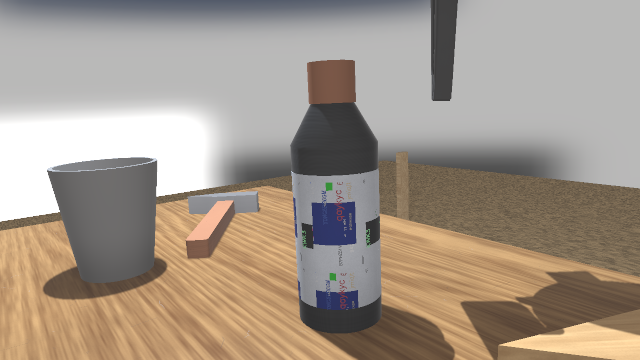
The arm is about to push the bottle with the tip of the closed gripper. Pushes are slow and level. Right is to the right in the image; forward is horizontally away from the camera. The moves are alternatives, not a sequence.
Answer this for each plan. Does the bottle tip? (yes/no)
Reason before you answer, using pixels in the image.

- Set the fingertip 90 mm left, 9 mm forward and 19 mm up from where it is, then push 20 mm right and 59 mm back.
Center of mass: (336, 212)
Path: (307, 79) to (339, 72)
The push is 150 mm up, and the edge of the base is 26 mm past the center of mass.
Tipping takes table friction over about 0.2, and most tables have more.
Answer: yes

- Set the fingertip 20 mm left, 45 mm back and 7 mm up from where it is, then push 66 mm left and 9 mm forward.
Center of mass: (336, 212)
Path: (427, 90) to (312, 95)
The push is 138 mm up, and the edge of the base is 26 mm past the center of mass.
Tipping takes table friction over about 0.2, and most tables have more.
Answer: yes
